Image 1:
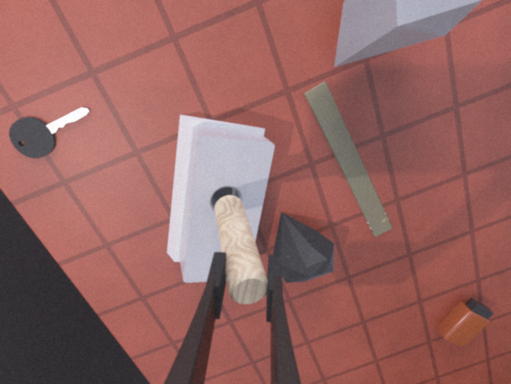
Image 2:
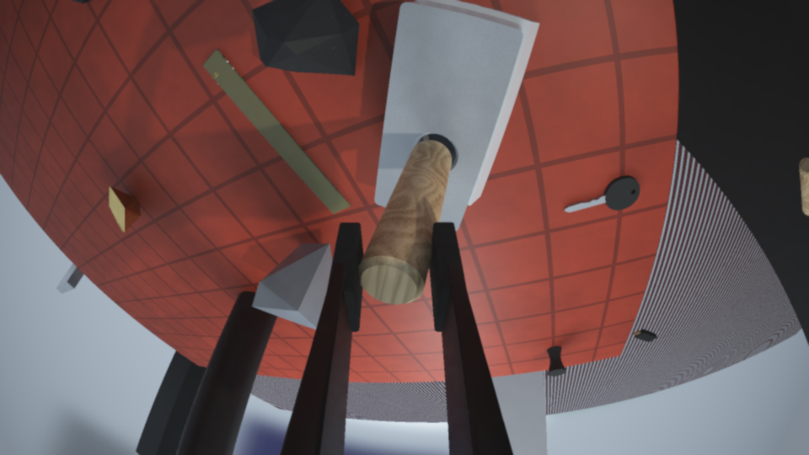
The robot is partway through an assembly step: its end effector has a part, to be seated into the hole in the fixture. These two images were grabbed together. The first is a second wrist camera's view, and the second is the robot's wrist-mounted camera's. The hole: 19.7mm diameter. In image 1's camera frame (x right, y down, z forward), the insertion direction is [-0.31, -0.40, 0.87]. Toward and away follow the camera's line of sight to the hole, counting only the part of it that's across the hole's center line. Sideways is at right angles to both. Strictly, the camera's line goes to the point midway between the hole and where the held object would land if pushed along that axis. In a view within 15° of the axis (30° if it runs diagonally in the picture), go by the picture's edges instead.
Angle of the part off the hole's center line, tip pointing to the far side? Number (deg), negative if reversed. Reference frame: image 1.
0

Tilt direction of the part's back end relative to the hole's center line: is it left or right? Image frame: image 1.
Left

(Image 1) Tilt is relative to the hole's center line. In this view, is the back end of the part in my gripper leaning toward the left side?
Yes

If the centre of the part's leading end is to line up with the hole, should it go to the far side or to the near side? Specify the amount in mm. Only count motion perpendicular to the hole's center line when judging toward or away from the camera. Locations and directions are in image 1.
1.1 mm to the near side
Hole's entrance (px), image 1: (226, 201)
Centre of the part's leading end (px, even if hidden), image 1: (228, 206)
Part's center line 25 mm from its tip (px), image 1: (233, 227)
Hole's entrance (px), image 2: (434, 153)
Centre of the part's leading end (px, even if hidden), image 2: (431, 157)
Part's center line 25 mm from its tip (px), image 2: (422, 185)
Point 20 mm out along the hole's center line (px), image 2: (423, 175)
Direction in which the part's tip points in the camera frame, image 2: [0.24, -0.61, 0.75]
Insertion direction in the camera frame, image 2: [0.35, -0.64, 0.69]
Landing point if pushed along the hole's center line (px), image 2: (434, 151)
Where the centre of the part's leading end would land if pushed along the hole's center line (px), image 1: (226, 202)

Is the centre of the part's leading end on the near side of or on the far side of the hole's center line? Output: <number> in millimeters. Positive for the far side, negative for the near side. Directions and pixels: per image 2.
-1.1
